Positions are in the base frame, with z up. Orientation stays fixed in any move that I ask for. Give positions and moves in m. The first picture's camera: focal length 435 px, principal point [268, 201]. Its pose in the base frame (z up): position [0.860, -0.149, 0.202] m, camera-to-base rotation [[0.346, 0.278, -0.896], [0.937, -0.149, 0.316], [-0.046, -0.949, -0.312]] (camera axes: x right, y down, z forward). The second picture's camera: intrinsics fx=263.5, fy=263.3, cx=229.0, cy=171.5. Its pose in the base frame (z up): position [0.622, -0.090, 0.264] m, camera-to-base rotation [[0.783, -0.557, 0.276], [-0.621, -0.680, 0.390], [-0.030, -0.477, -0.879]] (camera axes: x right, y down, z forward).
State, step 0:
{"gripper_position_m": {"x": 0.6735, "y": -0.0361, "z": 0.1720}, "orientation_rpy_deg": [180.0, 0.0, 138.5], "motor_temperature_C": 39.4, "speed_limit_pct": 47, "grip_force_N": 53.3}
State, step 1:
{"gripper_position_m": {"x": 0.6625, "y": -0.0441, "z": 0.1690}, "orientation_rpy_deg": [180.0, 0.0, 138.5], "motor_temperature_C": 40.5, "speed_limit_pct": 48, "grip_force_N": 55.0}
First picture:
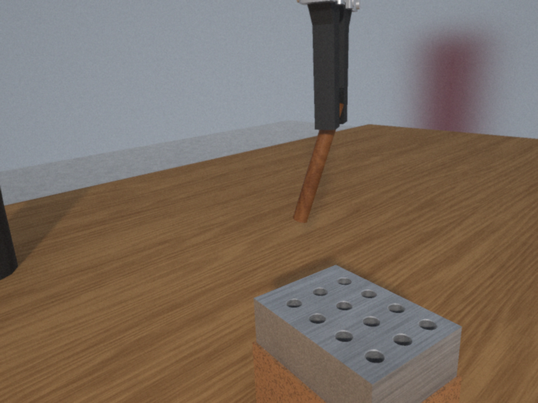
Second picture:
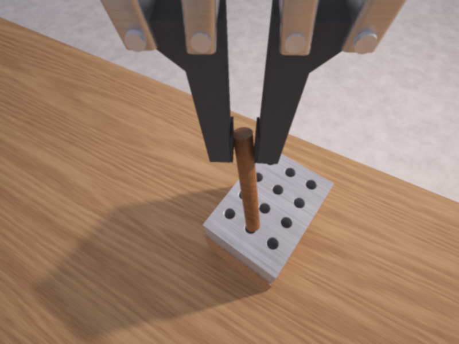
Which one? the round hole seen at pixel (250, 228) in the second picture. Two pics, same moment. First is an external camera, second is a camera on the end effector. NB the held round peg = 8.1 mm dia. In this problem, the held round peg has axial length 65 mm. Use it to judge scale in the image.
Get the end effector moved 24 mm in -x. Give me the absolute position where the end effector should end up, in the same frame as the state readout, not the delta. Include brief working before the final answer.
Now at {"x": 0.6625, "y": -0.0441, "z": 0.1690}
Move by {"x": -0.0240, "y": 0.0000, "z": 0.0000}
x: 0.6625 - 0.0240 = 0.6385
y: -0.0441 + 0.0000 = -0.0441
z: 0.1690 + 0.0000 = 0.1690
=> {"x": 0.6385, "y": -0.0441, "z": 0.1690}
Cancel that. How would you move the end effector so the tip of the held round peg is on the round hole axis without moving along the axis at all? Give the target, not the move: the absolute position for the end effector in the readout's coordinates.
{"x": 0.6699, "y": -0.0359, "z": 0.1690}
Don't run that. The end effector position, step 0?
{"x": 0.6735, "y": -0.0361, "z": 0.1720}
